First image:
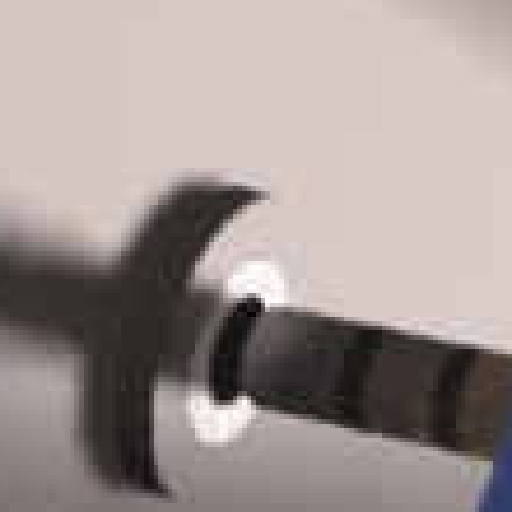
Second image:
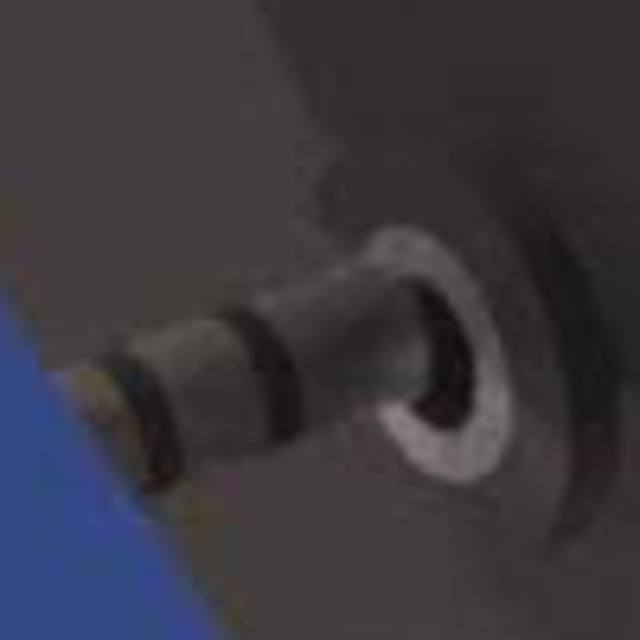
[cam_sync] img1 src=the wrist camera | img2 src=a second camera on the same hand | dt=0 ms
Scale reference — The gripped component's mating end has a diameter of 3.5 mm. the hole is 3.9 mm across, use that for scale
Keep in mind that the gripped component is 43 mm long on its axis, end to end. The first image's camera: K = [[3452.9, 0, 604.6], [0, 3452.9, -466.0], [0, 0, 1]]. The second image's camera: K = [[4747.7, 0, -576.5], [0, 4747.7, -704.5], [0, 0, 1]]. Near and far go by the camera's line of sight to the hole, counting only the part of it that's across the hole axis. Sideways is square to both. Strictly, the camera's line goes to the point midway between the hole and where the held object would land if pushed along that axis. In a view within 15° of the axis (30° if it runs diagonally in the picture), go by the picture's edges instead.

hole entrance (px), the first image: [236, 350]
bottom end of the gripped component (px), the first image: [255, 353]
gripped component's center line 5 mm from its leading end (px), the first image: [383, 381]
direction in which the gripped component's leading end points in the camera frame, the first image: [-0.91, -0.09, 0.41]
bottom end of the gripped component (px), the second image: [404, 322]
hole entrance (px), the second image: [429, 353]
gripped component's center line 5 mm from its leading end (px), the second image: [234, 385]
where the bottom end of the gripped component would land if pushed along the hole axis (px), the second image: [412, 320]
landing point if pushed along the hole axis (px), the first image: [248, 351]
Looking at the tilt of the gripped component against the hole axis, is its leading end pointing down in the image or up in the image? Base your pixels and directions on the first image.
down
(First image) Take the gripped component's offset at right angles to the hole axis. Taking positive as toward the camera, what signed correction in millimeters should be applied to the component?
+0.9 mm
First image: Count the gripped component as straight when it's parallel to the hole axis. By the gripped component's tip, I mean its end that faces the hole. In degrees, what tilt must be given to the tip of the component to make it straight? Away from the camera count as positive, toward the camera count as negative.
-3°
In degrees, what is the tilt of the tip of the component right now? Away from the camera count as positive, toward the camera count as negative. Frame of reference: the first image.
+3°
